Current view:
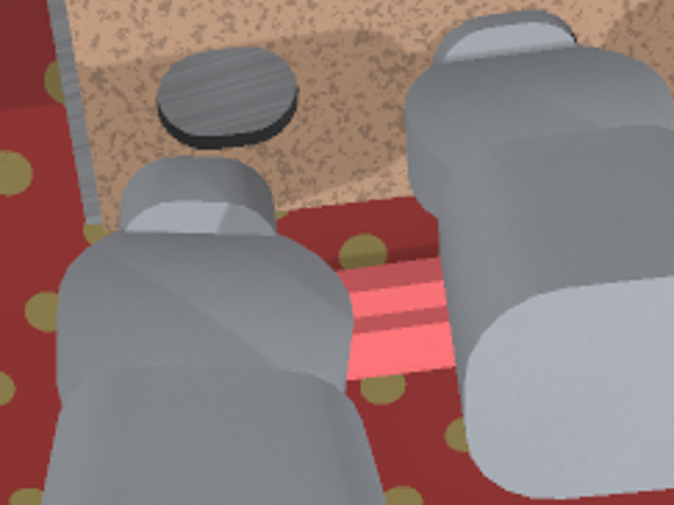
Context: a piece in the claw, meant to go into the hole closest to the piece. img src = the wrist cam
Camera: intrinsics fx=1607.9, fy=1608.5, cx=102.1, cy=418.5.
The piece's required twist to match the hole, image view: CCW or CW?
CCW
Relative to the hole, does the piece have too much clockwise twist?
Yes.
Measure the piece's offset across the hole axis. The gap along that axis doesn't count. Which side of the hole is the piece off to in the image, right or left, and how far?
Left, 4.4 mm
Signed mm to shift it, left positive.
-4.4 mm
